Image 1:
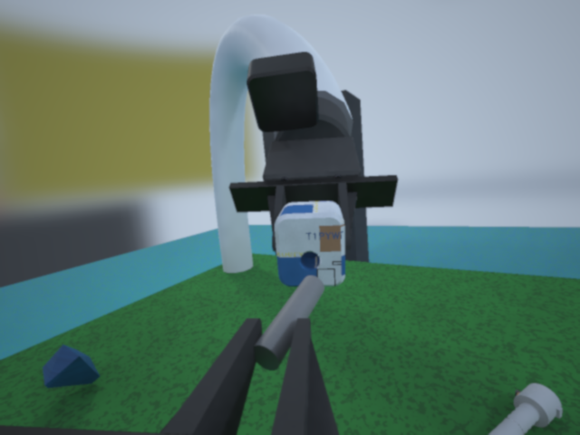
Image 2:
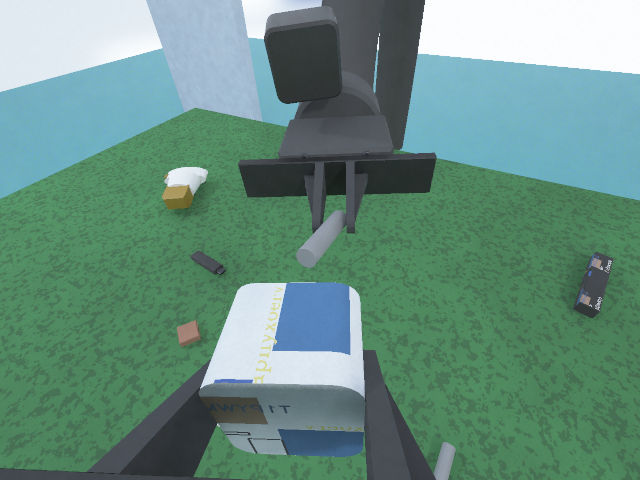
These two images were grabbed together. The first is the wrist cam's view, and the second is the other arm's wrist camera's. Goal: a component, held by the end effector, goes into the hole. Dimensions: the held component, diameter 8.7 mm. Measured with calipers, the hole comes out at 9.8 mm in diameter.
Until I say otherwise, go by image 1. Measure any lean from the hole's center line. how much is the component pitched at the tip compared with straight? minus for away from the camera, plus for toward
+8.4°
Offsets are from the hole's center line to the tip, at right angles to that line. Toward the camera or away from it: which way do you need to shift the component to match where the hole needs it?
Away
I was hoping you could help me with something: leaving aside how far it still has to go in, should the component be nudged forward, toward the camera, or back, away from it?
back
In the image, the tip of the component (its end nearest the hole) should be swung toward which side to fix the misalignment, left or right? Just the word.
left
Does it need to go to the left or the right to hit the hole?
left
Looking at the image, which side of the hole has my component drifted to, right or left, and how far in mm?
Right, 2.2 mm
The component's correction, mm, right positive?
-2.2 mm
